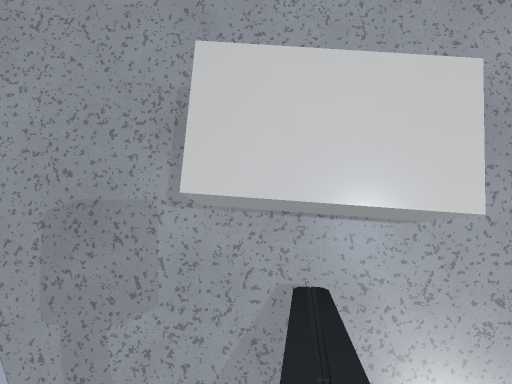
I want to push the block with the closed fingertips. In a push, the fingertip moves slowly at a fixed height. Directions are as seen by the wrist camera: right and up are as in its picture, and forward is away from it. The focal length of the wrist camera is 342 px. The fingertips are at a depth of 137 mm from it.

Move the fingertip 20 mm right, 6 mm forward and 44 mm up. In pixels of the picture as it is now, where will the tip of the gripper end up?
(356, 180)

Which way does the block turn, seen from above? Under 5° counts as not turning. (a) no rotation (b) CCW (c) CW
b
